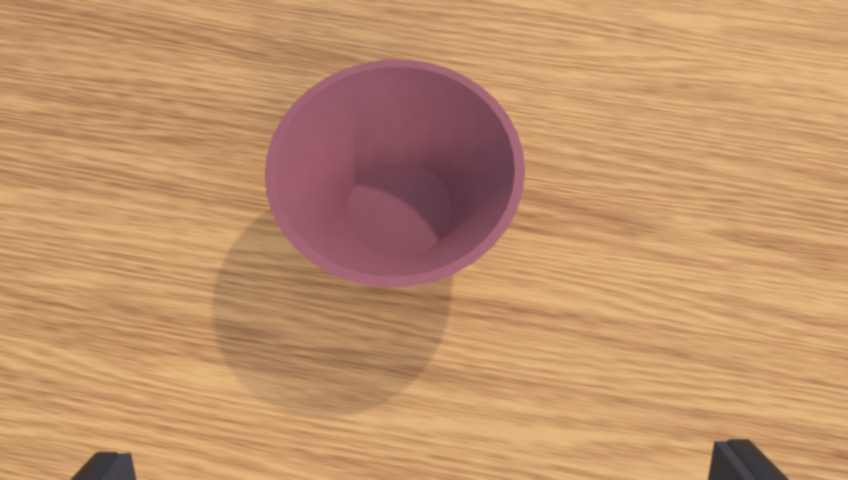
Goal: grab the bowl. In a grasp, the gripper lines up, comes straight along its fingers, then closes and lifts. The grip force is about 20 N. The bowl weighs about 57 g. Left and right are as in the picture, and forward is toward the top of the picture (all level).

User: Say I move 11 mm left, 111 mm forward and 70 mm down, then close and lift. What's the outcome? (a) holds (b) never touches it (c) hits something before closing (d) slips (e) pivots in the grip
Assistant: a

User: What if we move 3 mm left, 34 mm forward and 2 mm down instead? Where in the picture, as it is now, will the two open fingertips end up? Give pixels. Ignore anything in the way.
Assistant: (155, 305) and (659, 296)

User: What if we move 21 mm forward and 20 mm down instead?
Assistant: (194, 379) and (652, 370)
